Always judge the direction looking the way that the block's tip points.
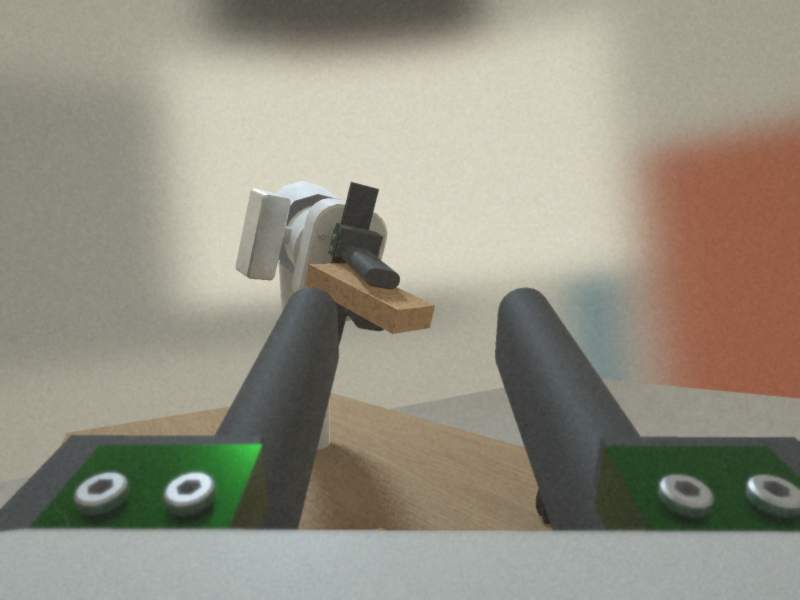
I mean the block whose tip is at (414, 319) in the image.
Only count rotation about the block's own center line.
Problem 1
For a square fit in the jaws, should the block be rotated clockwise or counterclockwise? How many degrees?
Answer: 5° counterclockwise

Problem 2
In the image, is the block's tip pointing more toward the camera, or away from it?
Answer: Toward
